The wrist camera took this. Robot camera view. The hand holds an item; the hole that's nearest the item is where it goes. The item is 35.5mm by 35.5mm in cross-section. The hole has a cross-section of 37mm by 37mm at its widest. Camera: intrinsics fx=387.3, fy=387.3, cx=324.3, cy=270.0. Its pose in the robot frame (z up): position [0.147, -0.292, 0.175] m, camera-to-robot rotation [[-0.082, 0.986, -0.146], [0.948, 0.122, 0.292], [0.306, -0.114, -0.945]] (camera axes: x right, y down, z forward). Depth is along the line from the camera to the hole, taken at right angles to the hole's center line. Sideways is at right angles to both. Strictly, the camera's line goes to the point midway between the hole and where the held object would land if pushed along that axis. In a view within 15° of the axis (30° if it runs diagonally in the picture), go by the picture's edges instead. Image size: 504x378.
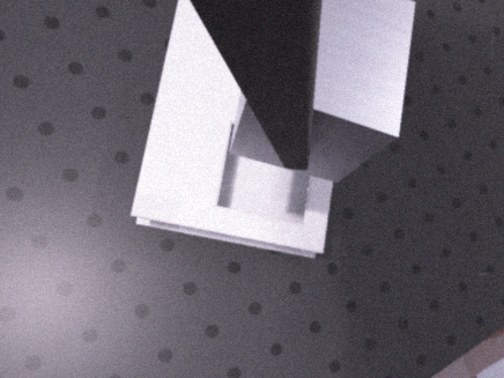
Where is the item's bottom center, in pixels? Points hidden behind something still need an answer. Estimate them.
[293, 116]

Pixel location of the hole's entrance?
[268, 174]

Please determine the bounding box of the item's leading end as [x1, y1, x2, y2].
[228, 46, 351, 182]

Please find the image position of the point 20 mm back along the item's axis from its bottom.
[313, 84]

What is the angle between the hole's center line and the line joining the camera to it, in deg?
23

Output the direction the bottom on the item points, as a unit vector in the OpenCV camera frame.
[-0.34, 0.07, 0.94]

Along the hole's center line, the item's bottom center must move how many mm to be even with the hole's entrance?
44.0 mm

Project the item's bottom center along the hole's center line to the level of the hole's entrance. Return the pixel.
[270, 166]

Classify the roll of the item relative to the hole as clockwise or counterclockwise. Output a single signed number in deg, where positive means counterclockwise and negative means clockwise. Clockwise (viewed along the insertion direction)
0

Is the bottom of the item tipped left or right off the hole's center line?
Left

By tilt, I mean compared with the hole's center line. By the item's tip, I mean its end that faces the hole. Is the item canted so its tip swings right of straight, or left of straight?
Left

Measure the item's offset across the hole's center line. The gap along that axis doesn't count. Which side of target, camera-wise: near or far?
Far.

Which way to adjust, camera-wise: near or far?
Near.

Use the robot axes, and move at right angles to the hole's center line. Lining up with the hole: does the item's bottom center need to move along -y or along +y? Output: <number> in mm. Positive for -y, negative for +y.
0.4

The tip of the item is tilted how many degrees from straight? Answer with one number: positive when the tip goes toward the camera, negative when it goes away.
-2°

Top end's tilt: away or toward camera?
toward

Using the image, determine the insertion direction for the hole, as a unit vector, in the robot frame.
[0.00, 0.00, -1.00]

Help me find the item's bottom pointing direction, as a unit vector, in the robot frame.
[-0.04, -0.04, -1.00]

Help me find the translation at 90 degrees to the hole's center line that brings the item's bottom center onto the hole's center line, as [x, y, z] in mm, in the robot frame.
[3.4, -0.4, 0.0]

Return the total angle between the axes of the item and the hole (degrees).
4
